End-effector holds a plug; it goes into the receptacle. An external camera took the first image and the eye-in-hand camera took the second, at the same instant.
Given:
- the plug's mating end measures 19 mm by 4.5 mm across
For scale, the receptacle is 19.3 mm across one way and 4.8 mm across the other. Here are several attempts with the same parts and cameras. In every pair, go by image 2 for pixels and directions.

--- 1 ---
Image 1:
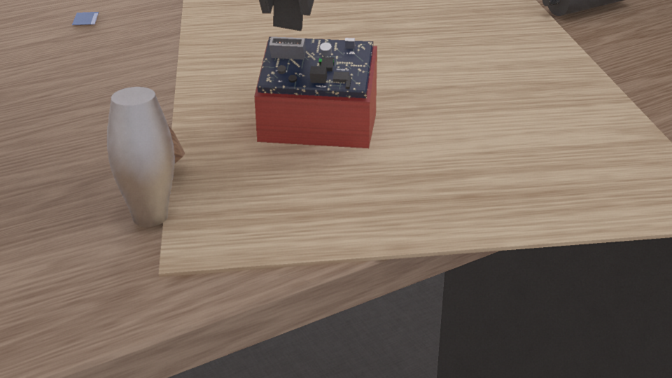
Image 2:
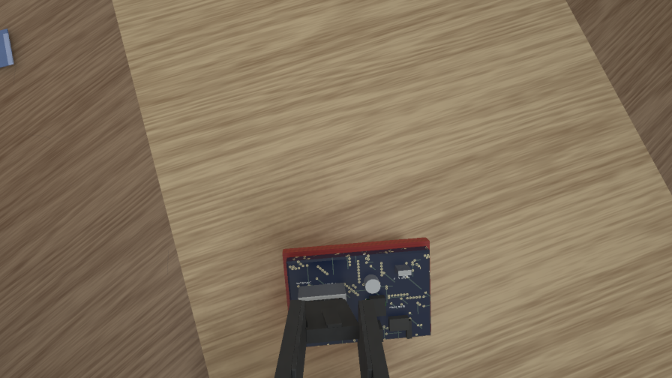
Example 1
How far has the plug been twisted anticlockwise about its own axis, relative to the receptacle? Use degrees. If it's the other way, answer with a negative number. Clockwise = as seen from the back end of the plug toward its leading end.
-3.7

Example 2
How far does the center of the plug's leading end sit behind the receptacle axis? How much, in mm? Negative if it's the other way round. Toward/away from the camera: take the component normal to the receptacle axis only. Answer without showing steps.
-4.1

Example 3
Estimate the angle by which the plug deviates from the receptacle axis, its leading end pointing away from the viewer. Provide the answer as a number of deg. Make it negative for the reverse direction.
7.2

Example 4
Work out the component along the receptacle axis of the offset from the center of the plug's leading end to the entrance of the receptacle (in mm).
8.6

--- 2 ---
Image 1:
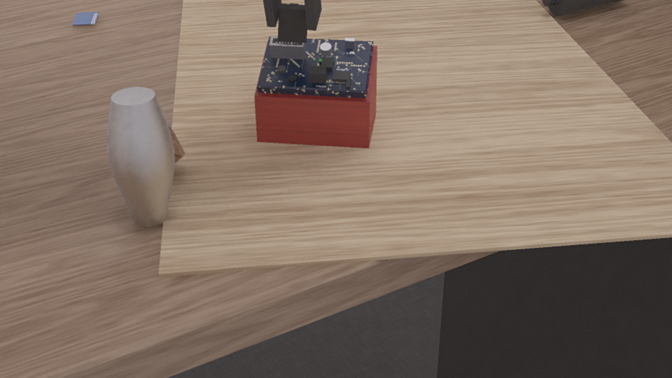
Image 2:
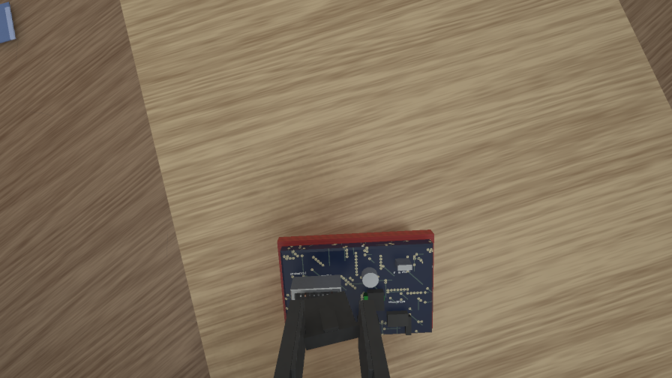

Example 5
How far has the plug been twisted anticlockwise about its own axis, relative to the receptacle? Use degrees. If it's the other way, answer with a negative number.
7.0

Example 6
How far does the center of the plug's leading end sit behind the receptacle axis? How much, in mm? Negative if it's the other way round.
0.1

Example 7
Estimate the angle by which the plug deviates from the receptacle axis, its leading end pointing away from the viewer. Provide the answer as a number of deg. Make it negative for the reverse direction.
3.5

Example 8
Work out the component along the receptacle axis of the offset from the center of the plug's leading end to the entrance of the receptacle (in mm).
1.7

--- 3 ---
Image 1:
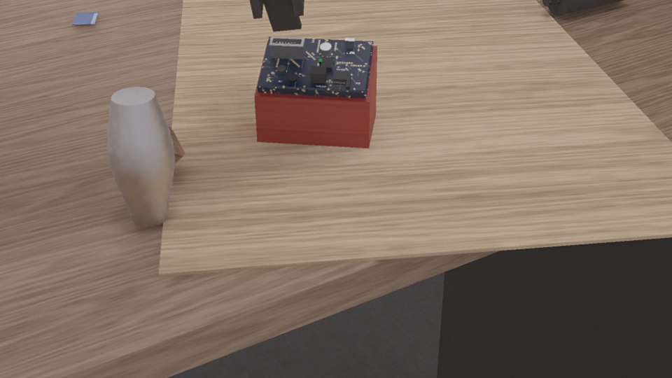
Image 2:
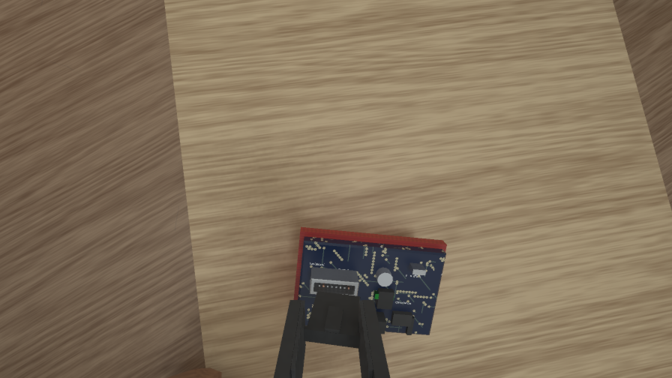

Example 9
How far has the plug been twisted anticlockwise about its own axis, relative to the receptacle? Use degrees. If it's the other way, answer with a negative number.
2.3

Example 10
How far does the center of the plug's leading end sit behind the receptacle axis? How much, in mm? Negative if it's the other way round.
-1.1

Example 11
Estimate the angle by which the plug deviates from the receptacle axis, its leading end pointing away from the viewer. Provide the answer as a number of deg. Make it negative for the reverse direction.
1.6

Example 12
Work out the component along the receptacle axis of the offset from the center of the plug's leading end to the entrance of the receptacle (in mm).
9.9
